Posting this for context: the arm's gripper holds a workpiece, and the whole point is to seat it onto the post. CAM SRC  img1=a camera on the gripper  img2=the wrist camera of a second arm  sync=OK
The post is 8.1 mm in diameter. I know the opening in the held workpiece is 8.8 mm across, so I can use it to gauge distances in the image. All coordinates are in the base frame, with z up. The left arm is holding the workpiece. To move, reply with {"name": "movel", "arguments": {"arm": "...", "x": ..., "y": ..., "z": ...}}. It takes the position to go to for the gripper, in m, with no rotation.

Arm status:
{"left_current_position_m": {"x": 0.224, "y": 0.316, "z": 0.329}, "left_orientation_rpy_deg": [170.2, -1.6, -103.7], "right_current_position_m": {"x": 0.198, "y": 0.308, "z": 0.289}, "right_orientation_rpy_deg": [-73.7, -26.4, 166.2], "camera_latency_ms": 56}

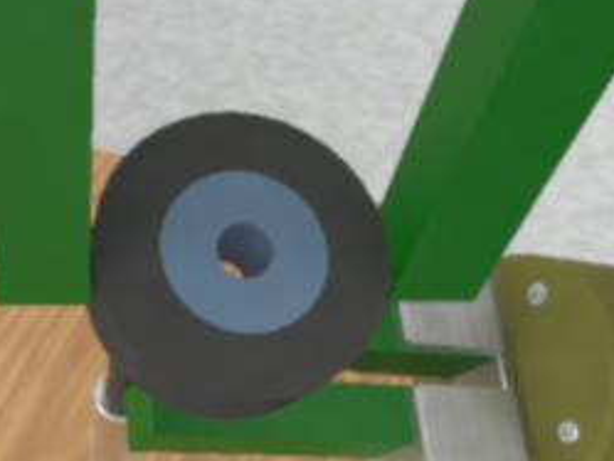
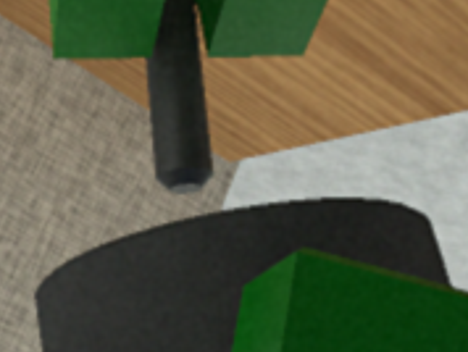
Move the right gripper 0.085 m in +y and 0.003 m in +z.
{"name": "movel", "arguments": {"arm": "right", "x": 0.198, "y": 0.393, "z": 0.292}}

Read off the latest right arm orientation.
[-73.7, -26.4, 166.2]
